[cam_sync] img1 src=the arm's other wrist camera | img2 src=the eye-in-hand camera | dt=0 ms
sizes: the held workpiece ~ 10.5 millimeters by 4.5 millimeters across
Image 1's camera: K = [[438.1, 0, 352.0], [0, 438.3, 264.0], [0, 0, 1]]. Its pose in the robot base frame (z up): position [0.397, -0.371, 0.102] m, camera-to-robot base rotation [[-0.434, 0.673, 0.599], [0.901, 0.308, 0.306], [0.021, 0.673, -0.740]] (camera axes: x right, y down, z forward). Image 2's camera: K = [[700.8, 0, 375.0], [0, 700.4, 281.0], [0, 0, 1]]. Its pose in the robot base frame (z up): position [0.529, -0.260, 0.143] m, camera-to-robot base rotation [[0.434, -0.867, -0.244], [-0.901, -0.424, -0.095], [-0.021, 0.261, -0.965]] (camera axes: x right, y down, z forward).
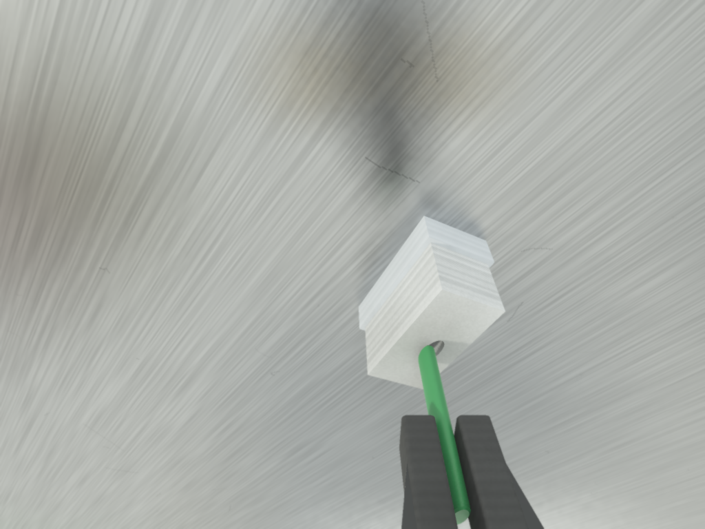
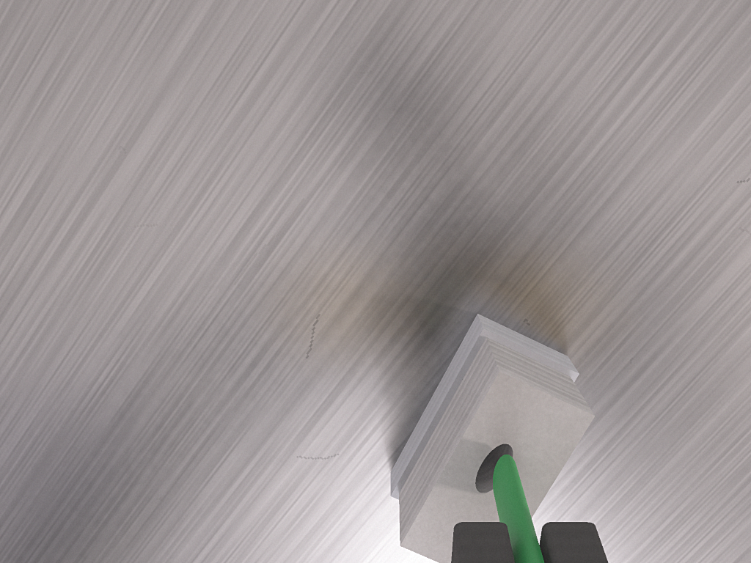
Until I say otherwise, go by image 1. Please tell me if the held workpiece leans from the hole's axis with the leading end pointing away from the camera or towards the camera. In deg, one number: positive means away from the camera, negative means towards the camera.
-1.4
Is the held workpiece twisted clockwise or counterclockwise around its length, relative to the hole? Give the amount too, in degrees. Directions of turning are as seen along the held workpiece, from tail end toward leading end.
25.7° counterclockwise
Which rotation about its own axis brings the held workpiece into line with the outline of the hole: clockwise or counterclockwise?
clockwise
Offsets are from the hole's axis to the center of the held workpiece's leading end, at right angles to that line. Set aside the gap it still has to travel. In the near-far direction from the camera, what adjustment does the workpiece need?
Move it farther from the camera.
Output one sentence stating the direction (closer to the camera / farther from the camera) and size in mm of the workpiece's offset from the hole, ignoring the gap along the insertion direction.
The workpiece is 1.4 mm closer to the camera.
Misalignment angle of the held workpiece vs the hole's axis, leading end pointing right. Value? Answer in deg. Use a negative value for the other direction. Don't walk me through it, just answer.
-1.5
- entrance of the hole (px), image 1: (431, 351)
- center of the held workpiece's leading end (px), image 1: (426, 355)
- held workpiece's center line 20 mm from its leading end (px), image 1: (440, 424)
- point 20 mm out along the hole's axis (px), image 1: (443, 418)
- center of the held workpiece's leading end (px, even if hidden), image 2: (505, 479)
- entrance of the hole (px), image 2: (494, 468)
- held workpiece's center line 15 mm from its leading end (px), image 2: (516, 527)
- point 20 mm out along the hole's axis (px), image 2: (512, 535)
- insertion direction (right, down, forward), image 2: [0.02, -0.26, 0.97]
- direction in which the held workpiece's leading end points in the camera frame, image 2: [0.05, -0.24, 0.97]
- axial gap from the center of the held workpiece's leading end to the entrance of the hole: 1.9 mm
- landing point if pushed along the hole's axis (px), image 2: (503, 473)
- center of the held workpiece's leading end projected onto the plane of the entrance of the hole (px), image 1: (425, 349)
